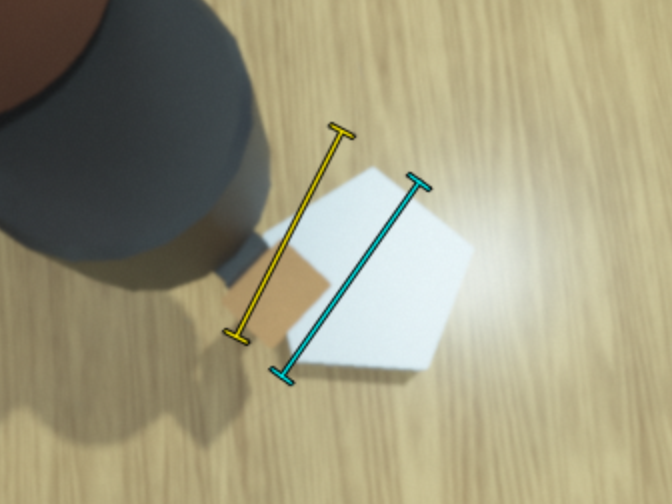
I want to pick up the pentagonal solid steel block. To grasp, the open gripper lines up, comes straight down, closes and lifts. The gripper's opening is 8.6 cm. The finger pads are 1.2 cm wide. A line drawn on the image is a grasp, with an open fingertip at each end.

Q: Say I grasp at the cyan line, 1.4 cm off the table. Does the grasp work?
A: Yes.
